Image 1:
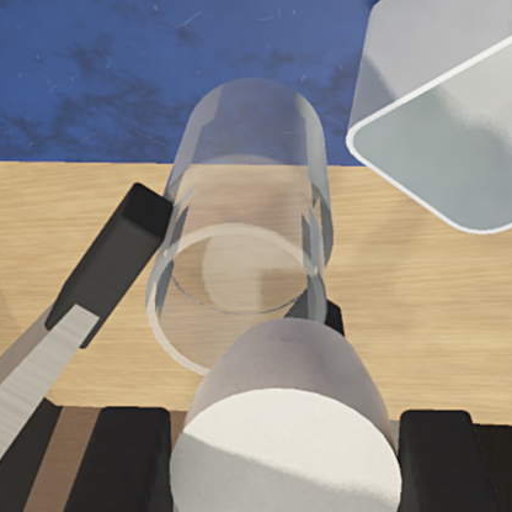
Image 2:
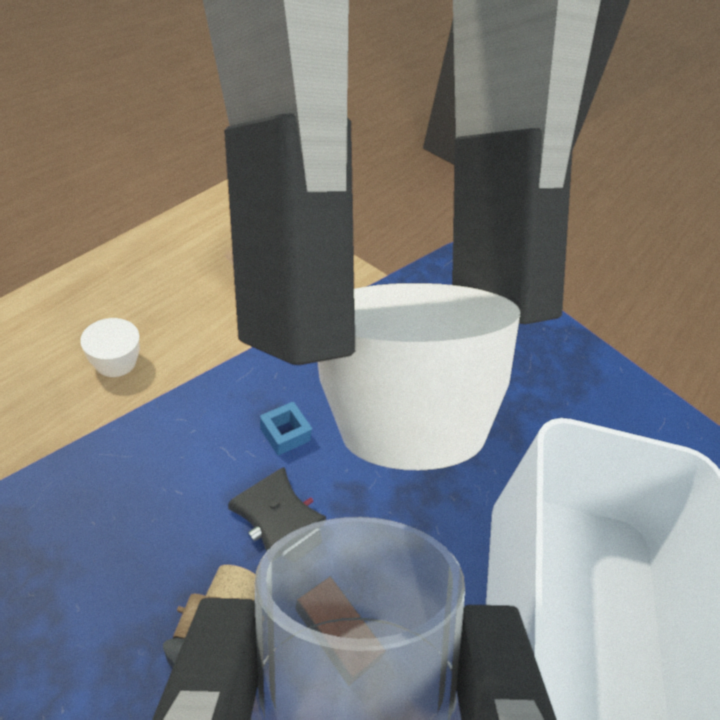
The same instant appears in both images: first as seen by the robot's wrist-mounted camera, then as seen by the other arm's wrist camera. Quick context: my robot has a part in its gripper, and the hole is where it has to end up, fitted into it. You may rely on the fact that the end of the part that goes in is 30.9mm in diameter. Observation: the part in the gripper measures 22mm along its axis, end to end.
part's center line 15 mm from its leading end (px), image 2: [413, 351]
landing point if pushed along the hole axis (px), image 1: [292, 302]
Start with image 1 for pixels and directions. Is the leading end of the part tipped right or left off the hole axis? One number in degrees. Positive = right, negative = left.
3
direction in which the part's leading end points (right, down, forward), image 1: [0.07, -0.34, 0.94]
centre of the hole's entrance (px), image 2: [359, 572]
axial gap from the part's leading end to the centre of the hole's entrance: 22.8 mm
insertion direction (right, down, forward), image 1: [0.01, -0.33, 0.94]
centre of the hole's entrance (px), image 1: [235, 306]
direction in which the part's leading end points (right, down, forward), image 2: [0.02, 0.94, 0.35]
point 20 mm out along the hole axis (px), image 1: [228, 372]
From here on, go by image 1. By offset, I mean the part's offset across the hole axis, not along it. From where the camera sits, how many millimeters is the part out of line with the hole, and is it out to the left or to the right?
11.0 mm, to the right
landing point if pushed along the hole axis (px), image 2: [407, 548]
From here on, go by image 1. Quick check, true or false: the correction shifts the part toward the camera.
False
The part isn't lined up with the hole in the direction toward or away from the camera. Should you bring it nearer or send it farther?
Farther
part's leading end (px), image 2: [413, 433]
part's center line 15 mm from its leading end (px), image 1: [287, 446]
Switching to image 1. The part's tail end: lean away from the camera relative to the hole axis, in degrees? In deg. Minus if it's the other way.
1
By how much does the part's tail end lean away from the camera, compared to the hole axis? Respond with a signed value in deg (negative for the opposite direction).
1
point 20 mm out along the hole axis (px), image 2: [362, 466]
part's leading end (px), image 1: [293, 379]
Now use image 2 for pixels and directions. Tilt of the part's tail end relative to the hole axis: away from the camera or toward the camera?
toward
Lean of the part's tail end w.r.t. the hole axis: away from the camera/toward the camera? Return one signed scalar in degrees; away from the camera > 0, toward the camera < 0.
-3
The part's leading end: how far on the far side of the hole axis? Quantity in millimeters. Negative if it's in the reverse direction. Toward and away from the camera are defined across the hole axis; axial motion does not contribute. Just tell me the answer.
7.5
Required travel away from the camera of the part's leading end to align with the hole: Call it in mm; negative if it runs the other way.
-7.5
